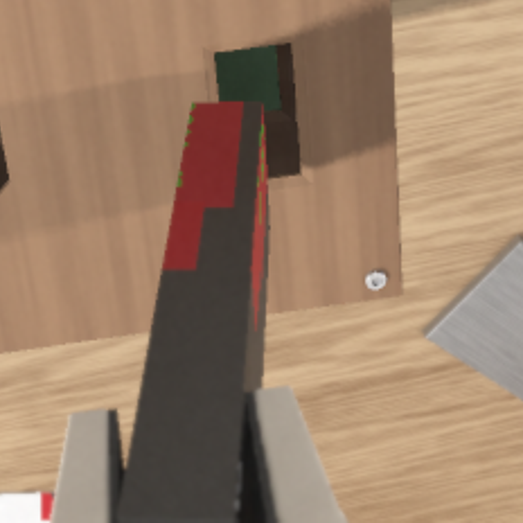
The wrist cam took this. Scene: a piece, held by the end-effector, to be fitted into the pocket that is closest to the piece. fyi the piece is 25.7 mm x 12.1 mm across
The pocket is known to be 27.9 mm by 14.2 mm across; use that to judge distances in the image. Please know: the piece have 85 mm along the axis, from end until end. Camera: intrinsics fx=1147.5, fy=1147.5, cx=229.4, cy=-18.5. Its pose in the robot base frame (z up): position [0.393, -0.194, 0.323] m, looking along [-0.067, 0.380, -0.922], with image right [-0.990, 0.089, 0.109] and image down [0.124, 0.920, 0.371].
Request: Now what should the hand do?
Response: Swing the piece's rear end 9.8 degrees to the right, pivoting on its leading end. Move the piece 7 mm to the right. Then guide it straight in.
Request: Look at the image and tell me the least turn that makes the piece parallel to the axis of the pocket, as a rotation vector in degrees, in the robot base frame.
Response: [1, -10, 0]
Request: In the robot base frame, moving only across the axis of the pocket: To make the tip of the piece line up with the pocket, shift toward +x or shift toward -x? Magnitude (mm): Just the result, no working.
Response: 7 mm -x
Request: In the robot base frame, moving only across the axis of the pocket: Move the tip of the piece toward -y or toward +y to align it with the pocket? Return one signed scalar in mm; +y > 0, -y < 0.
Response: -1
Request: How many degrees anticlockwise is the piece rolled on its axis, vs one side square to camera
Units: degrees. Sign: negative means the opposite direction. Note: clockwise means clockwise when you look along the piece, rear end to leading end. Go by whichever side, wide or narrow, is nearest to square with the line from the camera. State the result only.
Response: 8.6
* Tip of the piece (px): [231, 165]
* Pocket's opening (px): [259, 117]
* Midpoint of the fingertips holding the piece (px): [187, 467]
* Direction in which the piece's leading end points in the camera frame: [0.06, -0.40, 0.91]
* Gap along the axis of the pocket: 13 mm
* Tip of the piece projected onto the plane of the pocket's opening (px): [223, 128]
